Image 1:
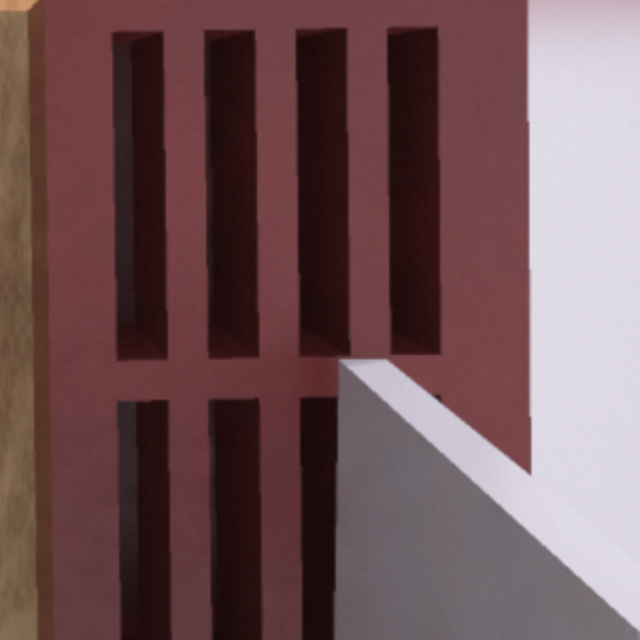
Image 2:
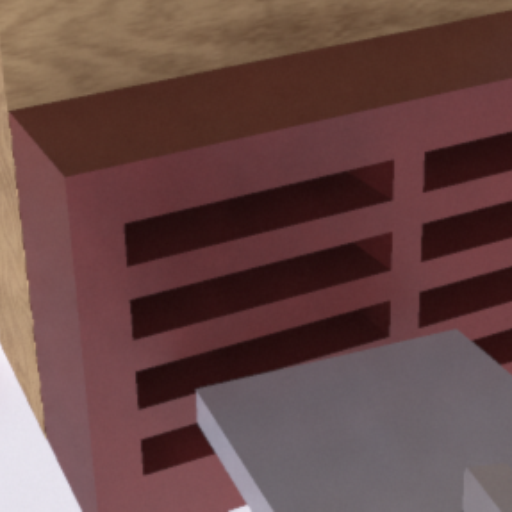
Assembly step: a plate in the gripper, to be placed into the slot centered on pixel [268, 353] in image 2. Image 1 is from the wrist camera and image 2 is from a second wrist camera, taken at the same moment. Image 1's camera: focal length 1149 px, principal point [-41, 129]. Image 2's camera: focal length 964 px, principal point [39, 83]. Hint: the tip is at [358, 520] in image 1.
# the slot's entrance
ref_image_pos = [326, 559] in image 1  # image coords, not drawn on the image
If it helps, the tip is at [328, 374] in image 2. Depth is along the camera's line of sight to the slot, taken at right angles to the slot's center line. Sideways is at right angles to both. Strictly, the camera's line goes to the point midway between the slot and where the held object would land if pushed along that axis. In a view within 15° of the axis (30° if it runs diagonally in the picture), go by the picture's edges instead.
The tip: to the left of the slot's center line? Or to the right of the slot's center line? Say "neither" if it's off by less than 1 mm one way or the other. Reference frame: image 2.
Right
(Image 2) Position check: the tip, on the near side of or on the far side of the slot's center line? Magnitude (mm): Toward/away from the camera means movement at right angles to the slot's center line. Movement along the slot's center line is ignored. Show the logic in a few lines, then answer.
Image 2: tip at [328, 374], slot at [268, 353]
Image 1: tip at [358, 520], slot at [326, 559]
Let g be the gap along the axis, d the offset away from image 2's camera, and s the offset to the right in image 2
s ≈ 4.7 mm
In image 2 it looks 8.5 mm out along the axis: 0.7 g + 0.72 d - 0.01 s = 8.5
In image 1 it looks 6.7 mm across the axis (right is positive): 1.0 d + 0.07 s = 6.7
Solving: g = 5.7 mm, d = 6.4 mm
So: 6.4 mm to the far side
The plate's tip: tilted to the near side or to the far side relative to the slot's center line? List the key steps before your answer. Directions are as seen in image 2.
Tip at [328, 374]
20 mm back along its center line: [399, 454]
If it were straight, that would be at [409, 453]
The difference has a component of 6.0 px to the near side
At about 4.91 px/mm, that's 6.0 / 4.91 = 1.2 mm
Its tail end leans asin(1.2 / 20) = 3° that way, so its tip points to the far side
So: Far side
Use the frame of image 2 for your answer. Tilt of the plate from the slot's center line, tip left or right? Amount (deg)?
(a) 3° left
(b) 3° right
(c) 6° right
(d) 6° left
b
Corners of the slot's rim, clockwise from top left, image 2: [135, 371], [390, 299], [389, 337], [138, 410]
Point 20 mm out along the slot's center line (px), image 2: [339, 429]
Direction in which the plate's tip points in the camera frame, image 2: [-0.22, -0.28, 0.93]
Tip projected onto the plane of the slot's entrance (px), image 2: [309, 354]
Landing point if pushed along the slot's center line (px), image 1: [344, 505]
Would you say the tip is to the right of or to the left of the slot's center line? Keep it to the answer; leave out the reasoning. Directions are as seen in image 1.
Right
